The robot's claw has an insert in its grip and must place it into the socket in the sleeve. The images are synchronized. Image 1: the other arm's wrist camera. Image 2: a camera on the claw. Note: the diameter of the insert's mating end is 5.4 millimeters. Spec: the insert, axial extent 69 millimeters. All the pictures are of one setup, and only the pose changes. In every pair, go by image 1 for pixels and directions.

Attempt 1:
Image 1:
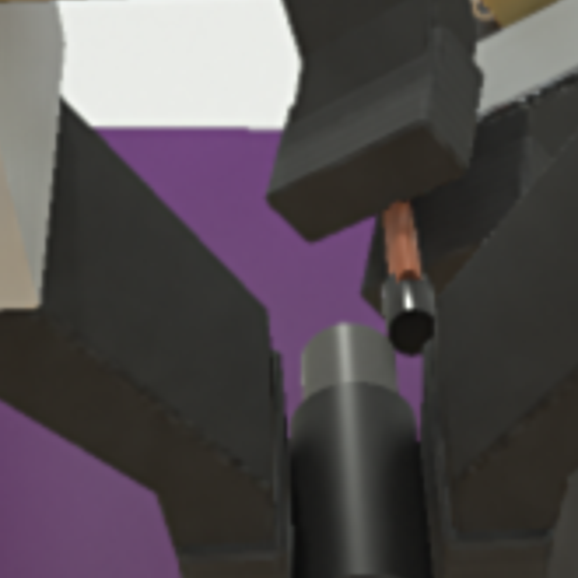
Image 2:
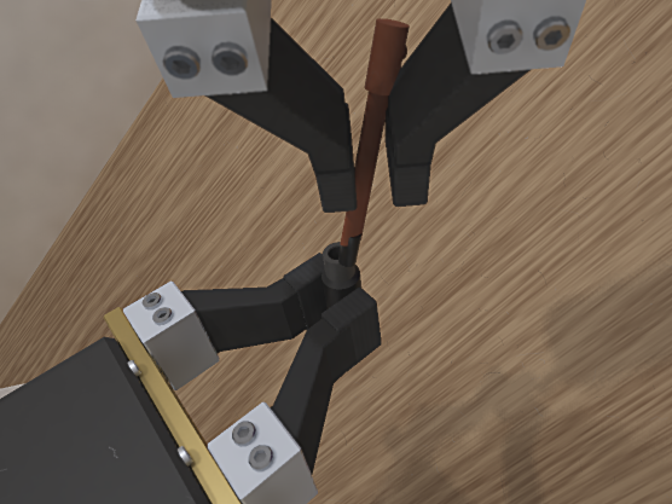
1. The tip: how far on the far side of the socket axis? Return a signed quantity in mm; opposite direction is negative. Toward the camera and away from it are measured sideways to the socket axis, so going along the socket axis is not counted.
-1
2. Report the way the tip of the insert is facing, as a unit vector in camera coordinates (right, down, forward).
[0.02, 0.60, -0.80]

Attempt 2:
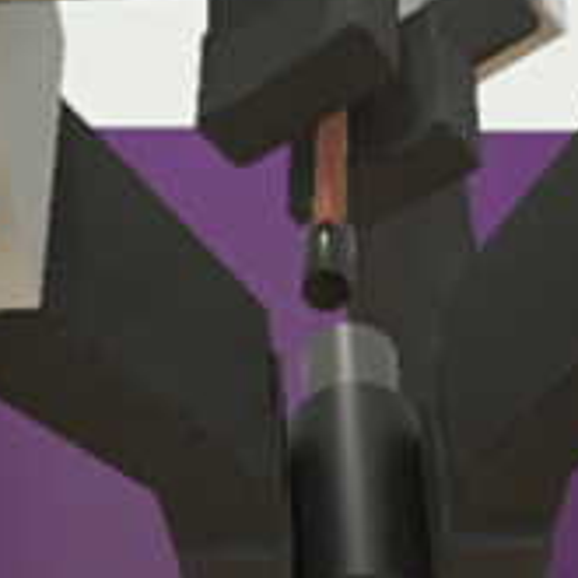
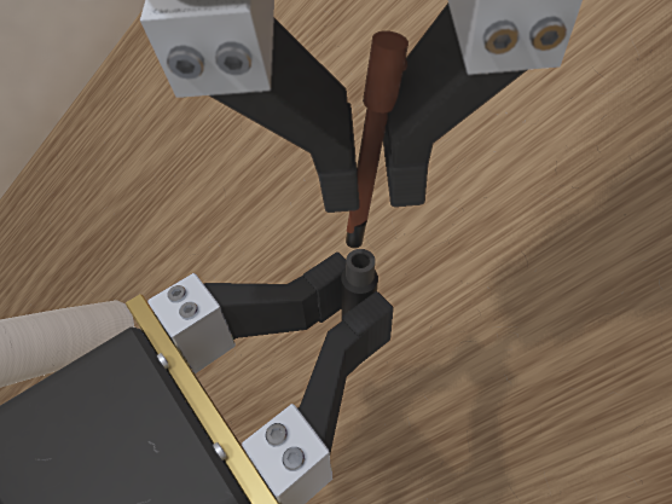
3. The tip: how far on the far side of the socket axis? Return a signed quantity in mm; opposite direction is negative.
-2
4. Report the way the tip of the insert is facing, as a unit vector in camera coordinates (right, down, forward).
[-0.01, 0.76, -0.65]
